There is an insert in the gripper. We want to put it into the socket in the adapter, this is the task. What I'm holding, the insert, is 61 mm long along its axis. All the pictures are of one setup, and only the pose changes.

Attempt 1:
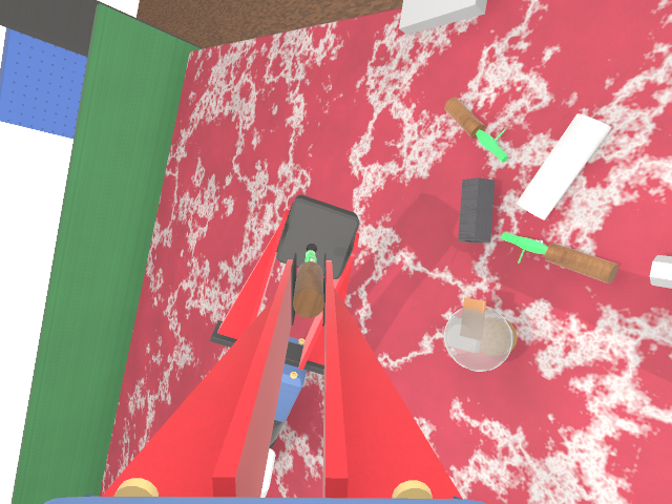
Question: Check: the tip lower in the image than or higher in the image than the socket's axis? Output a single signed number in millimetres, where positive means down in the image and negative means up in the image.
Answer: -0.1

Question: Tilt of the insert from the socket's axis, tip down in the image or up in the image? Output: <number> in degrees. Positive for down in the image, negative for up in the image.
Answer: -1

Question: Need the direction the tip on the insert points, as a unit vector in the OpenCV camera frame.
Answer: [-0.05, -0.27, 0.96]

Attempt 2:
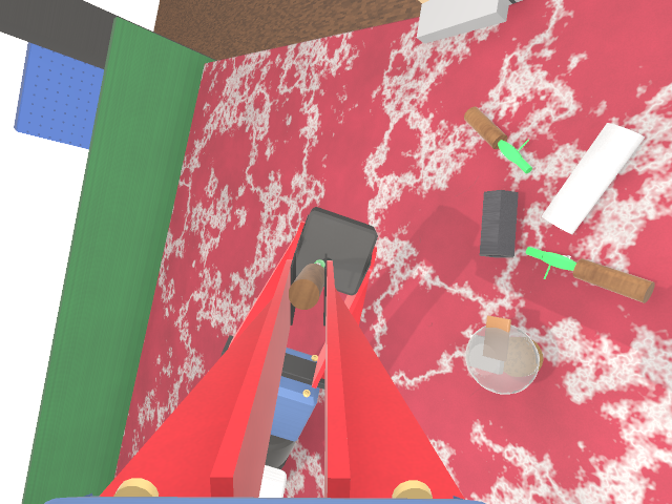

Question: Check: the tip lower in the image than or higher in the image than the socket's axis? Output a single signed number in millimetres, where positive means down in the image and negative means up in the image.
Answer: 0.0

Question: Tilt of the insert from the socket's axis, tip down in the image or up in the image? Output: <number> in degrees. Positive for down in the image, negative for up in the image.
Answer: 5

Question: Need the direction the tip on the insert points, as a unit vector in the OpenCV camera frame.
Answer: [0.05, -0.14, 0.99]
